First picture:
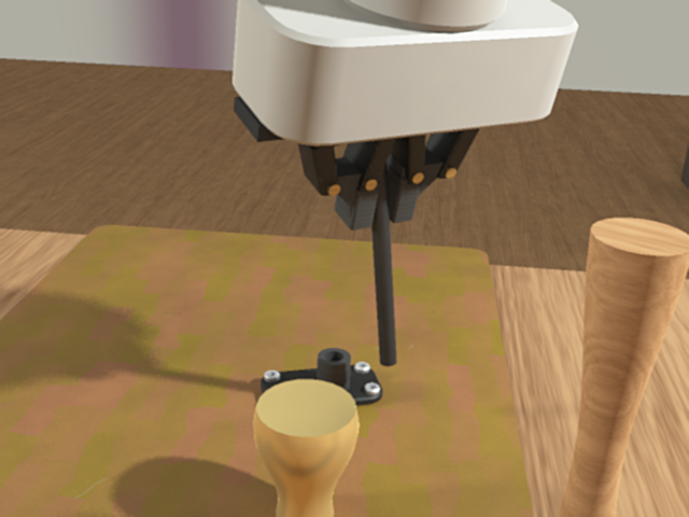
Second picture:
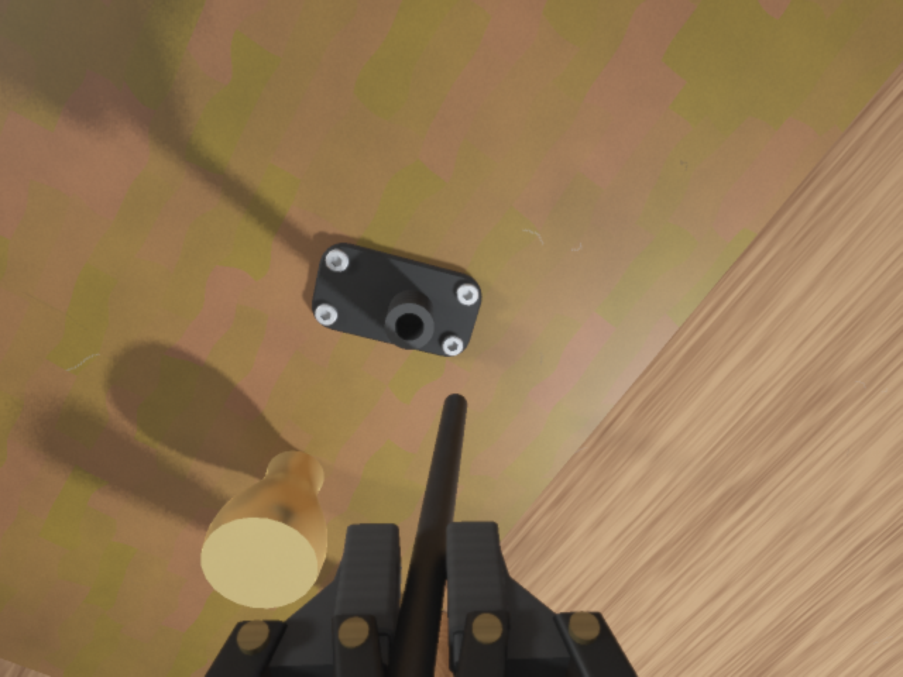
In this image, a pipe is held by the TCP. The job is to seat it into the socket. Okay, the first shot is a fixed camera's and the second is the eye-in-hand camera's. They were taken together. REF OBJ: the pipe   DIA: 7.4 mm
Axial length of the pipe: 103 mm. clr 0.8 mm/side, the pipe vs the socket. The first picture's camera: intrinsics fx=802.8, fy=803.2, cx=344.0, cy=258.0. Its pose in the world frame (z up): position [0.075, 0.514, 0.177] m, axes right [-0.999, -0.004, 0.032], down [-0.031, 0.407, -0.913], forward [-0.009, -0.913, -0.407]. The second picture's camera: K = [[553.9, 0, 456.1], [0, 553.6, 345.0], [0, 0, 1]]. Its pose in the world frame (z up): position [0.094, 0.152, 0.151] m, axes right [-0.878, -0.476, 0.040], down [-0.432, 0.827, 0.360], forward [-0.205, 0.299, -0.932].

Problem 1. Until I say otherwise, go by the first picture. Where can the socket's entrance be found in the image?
(334, 356)
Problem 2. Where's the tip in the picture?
(388, 361)
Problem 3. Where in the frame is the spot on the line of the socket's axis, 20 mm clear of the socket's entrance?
(335, 316)
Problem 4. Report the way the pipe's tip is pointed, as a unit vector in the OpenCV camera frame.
[0.07, 0.89, 0.45]
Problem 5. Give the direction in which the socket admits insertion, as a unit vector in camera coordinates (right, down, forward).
[-0.03, 0.91, 0.41]
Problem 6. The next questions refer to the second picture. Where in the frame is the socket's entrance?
(409, 326)
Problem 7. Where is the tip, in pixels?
(455, 404)
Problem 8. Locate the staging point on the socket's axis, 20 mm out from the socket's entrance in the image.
(406, 351)
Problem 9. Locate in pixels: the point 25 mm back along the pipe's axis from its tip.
(448, 446)
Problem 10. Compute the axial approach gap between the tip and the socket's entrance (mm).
6.5
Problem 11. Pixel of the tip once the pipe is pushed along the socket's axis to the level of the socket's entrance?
(454, 395)
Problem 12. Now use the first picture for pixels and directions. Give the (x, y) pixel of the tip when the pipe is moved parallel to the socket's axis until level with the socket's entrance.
(387, 374)
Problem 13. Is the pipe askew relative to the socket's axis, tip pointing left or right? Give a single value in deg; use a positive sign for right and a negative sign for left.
6
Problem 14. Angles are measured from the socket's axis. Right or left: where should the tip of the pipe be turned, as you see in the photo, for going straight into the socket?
left
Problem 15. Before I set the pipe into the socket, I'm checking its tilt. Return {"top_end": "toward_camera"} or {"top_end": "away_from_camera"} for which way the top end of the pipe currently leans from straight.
{"top_end": "toward_camera"}
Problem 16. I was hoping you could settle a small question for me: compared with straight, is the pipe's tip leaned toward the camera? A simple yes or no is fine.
No
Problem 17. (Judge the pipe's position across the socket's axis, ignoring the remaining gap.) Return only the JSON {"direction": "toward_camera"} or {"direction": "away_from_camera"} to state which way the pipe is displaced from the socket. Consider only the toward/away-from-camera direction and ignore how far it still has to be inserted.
{"direction": "toward_camera"}
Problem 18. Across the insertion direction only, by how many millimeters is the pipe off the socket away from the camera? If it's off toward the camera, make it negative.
-13.0 mm
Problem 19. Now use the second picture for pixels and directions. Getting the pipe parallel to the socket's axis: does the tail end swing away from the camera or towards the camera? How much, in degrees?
0°
